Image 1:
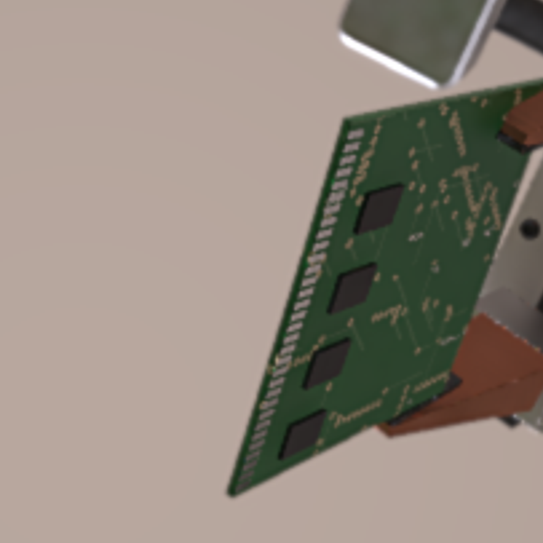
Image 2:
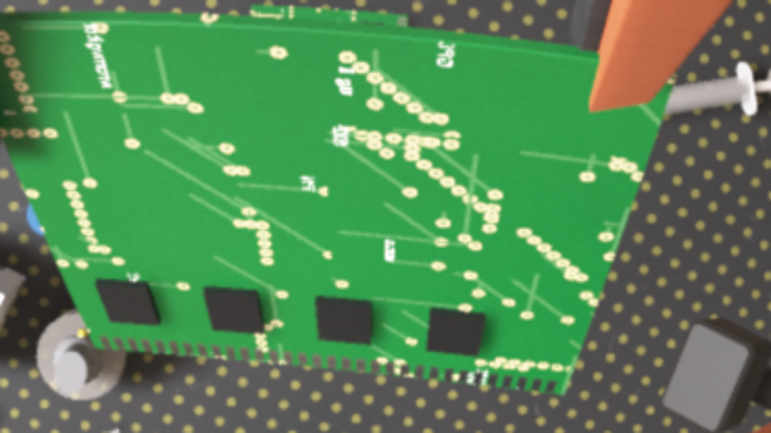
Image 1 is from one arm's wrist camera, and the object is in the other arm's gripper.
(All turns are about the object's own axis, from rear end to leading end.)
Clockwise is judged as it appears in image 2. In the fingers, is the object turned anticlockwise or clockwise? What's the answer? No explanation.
Clockwise
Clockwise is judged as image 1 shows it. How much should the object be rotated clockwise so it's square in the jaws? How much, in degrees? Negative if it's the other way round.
5.0
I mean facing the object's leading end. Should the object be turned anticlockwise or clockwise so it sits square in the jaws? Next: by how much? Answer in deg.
Clockwise, 5.0°
